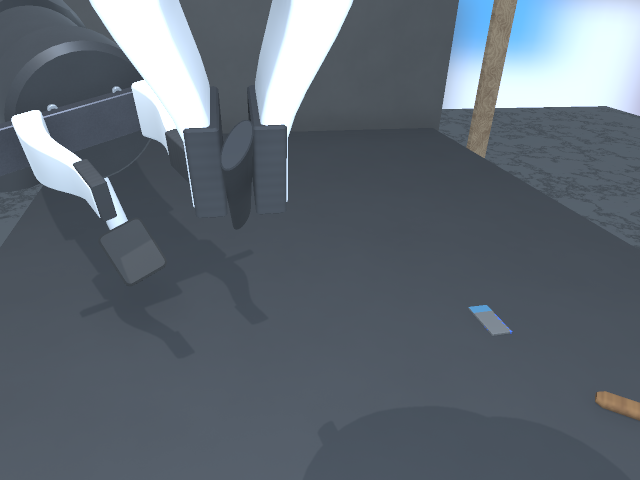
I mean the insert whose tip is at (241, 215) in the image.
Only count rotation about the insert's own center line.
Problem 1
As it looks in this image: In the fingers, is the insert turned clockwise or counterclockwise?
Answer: clockwise
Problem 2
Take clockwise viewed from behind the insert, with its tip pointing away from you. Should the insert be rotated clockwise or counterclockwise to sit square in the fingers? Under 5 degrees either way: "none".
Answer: counterclockwise
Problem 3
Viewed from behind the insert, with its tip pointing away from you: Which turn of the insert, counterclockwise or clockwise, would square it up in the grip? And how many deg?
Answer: 29 degrees counterclockwise
